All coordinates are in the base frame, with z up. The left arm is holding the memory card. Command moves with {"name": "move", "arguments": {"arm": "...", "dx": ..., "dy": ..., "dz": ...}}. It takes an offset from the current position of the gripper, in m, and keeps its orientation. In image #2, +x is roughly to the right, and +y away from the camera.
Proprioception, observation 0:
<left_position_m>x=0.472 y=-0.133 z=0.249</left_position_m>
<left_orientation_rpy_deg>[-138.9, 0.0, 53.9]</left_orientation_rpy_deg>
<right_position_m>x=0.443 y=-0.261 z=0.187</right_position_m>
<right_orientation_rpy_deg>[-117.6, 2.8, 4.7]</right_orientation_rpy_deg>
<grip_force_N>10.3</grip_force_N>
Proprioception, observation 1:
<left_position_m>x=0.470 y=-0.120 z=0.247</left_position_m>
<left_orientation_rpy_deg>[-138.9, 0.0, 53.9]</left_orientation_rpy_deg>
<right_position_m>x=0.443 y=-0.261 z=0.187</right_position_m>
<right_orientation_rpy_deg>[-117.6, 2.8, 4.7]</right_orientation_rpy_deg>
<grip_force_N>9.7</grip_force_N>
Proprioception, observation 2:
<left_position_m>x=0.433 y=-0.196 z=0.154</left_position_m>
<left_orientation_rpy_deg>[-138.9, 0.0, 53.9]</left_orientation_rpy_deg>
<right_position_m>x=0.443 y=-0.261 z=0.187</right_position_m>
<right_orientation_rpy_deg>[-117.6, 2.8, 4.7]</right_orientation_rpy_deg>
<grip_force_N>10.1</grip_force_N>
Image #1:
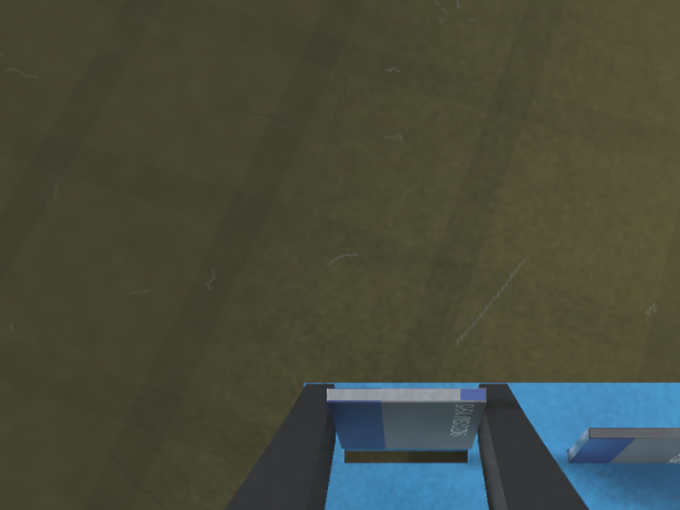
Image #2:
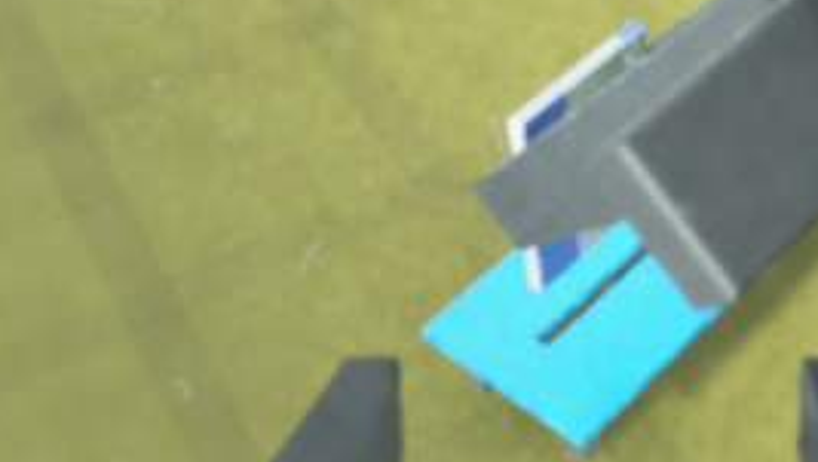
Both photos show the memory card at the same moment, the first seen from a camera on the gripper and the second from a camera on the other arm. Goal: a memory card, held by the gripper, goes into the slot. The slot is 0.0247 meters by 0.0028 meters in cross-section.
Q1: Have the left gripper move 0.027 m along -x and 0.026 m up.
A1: {"name": "move", "arguments": {"arm": "left", "dx": -0.027, "dy": 0.000, "dz": 0.026}}

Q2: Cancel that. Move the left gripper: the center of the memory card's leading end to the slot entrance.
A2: {"name": "move", "arguments": {"arm": "left", "dx": 0.000, "dy": 0.000, "dz": -0.011}}

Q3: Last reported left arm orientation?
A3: [-138.9, 0.0, 53.9]
